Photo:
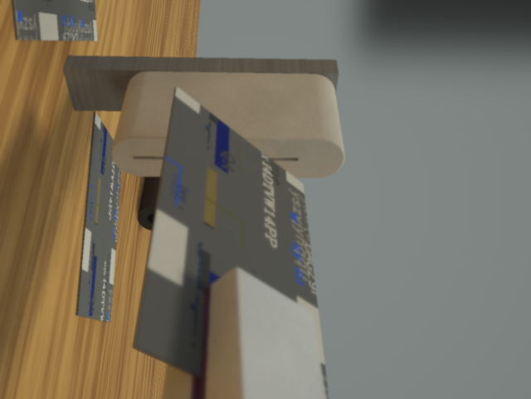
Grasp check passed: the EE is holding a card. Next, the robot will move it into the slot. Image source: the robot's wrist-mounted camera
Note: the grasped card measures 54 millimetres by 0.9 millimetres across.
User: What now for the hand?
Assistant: Swing the card's back end 4.6° away from the camera, pivoting on its tip. Turn it 43.6° counterclockwise, as seen from its back end. Shift the card 8.6 mm left and 12.0 mm away from the camera. Then push it straight in.

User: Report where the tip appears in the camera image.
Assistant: [243, 139]

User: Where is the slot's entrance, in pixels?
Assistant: [216, 158]

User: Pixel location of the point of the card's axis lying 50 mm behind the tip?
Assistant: [244, 261]

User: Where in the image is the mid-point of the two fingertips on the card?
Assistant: [243, 311]

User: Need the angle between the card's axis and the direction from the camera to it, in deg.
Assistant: 36.7°

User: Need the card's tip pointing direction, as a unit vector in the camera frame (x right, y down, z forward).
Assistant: [-0.03, -0.68, 0.73]

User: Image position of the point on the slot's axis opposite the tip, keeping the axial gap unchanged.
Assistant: [215, 165]

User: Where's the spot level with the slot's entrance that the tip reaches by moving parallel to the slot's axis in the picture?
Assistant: [243, 132]

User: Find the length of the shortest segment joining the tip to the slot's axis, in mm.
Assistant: 14.7 mm
